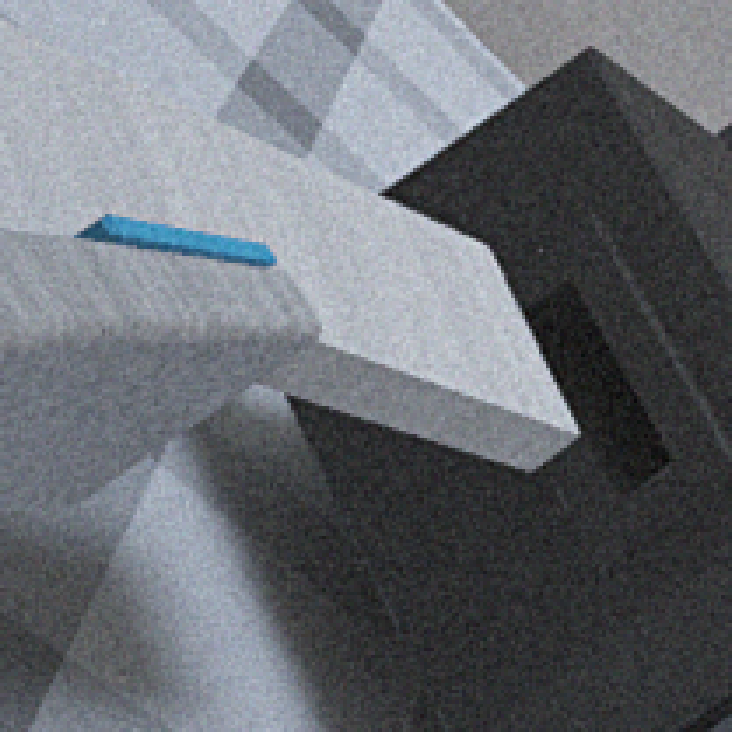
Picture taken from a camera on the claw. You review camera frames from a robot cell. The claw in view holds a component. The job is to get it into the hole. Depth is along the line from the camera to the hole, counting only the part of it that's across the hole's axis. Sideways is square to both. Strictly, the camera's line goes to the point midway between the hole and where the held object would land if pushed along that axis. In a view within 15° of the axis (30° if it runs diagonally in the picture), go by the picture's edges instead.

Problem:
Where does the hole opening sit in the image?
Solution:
(594, 386)
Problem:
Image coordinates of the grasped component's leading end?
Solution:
(510, 356)
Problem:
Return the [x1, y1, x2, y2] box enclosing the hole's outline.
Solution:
[517, 277, 674, 500]
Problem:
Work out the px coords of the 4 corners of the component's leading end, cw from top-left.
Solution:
(442, 281), (489, 247), (581, 435), (532, 472)
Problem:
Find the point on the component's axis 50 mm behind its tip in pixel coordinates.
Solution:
(51, 174)
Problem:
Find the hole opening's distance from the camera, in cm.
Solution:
22.5 cm
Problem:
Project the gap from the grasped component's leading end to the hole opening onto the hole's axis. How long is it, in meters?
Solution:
0.015 m
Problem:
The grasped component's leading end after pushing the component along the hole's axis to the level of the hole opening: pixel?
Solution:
(595, 394)
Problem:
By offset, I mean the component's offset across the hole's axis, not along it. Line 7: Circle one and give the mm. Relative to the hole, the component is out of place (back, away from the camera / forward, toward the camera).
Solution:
Forward, toward the camera, 1 mm
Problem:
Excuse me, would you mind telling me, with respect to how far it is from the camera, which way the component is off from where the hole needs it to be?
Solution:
Too near the camera
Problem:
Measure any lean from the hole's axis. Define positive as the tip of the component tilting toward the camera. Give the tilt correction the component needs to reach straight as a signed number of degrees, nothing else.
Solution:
-4.1
